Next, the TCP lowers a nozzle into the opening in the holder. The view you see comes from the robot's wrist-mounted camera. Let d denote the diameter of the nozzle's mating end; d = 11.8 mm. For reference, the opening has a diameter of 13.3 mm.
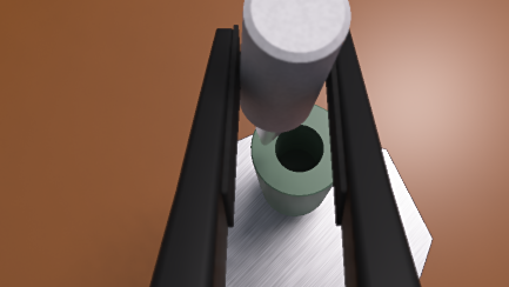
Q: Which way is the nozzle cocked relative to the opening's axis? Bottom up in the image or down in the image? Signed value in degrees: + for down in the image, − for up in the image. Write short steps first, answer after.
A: Bottom at (265, 140)
50 mm back along its center line: (281, 74)
If it were straight, that would be at (256, 83)
The difference has a component of 9.2 px up in the image
At about 5.53 px/mm, that's 9.2 / 5.53 = 1.7 mm
Its top leans asin(1.7 / 50) = 2° that way, so its bottom points down in the image
=> 2

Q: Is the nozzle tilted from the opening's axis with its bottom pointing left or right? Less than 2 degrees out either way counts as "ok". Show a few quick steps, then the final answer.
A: Bottom at (265, 140)
50 mm back along its center line: (281, 74)
If it were straight, that would be at (256, 83)
The difference has a component of 25.8 px right
At about 5.81 px/mm, that's 25.8 / 5.81 = 4.4 mm
Its top leans asin(4.4 / 50) = 5° that way, so its bottom points left
=> left
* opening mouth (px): (299, 148)
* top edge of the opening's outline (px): (299, 124)
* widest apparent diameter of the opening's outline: 49 px
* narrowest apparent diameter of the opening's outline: 47 px
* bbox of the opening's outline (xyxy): [275, 124, 323, 172]
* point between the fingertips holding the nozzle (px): (283, 46)
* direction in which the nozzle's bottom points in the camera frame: [-0.09, 0.45, 0.89]
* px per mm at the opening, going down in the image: 3.6

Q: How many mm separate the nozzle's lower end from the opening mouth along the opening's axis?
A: Can't tell exactly from nearly end-on: roughly 0 to 13 mm. A side view would settle it.
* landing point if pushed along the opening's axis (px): (266, 148)
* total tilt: 5 degrees
